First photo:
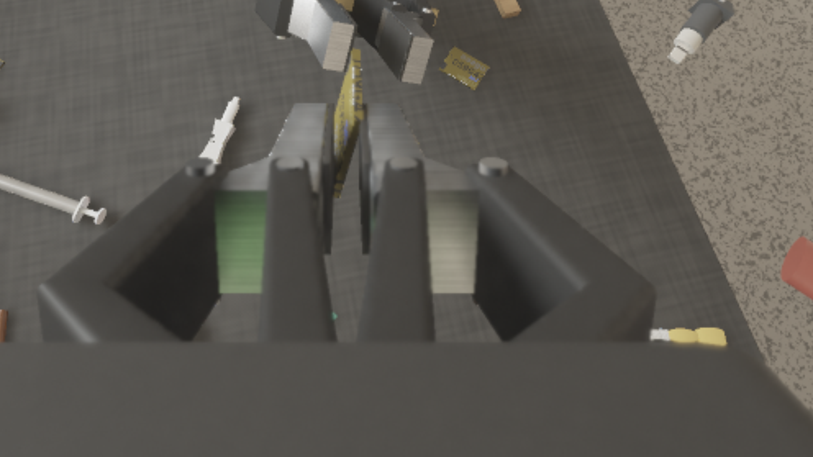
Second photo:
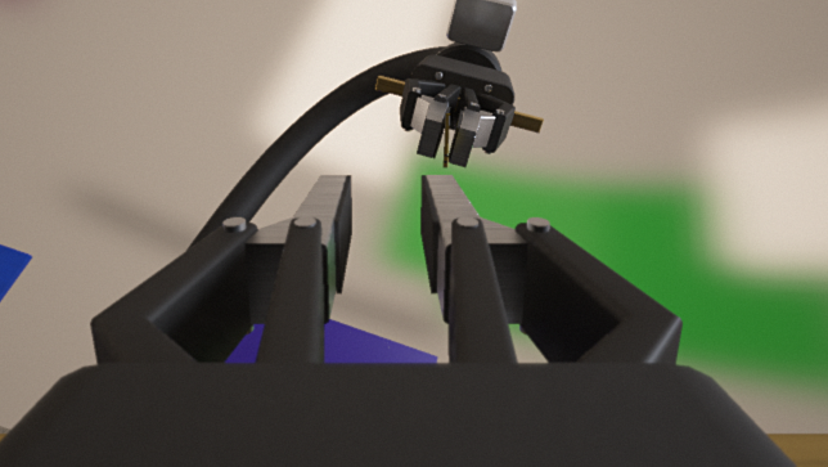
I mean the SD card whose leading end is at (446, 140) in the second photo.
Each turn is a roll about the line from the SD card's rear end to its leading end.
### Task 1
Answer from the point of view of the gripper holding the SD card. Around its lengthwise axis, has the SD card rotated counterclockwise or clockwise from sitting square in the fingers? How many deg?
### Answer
13 degrees clockwise

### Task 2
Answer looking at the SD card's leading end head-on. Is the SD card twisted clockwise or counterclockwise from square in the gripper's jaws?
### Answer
counterclockwise

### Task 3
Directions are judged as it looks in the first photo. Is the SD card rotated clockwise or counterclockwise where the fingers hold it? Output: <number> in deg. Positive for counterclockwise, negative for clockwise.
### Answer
-13
